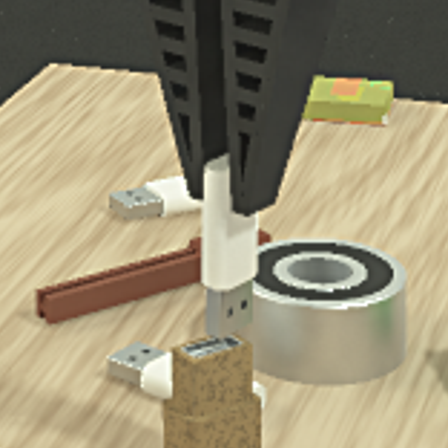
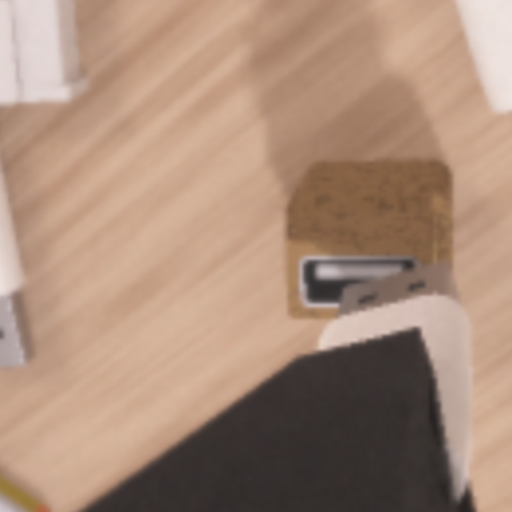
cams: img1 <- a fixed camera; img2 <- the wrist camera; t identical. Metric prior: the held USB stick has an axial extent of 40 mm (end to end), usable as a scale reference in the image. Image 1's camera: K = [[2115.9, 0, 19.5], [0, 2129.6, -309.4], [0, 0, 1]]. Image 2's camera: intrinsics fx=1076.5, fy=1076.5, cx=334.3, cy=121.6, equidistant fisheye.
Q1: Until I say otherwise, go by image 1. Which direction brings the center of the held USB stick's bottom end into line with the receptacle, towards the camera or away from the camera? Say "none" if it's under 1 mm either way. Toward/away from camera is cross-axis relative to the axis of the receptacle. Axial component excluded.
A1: towards
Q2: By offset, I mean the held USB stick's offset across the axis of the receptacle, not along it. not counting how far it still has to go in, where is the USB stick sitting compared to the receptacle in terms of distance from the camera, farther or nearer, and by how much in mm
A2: farther, 2.8 mm
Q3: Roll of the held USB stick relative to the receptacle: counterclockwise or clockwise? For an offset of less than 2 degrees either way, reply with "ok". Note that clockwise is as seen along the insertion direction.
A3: counterclockwise
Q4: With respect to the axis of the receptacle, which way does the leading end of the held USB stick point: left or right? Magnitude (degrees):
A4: left, 1 degree
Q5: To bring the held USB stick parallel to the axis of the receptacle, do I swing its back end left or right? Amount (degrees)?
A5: left, 1 degree
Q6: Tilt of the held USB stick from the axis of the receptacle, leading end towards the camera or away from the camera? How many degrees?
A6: away, 1 degree
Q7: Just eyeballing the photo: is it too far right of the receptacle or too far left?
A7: It's too far right.
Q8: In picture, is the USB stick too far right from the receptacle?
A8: Yes
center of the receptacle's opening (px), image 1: (211, 346)
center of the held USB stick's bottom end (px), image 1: (229, 329)
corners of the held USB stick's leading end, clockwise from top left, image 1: (204, 334), (237, 317), (252, 323), (220, 341)
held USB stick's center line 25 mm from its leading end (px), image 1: (230, 224)
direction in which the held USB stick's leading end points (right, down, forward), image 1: [0.00, 0.99, 0.16]
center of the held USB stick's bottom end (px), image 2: (401, 291)
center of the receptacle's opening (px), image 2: (359, 281)
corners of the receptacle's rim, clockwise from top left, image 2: (303, 260), (415, 260), (415, 302), (305, 302)
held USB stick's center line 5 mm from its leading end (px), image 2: (398, 309)
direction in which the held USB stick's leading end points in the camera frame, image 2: [0.11, -0.23, 0.97]
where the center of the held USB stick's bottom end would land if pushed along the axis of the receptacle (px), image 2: (402, 282)
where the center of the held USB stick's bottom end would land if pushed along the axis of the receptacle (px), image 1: (229, 341)
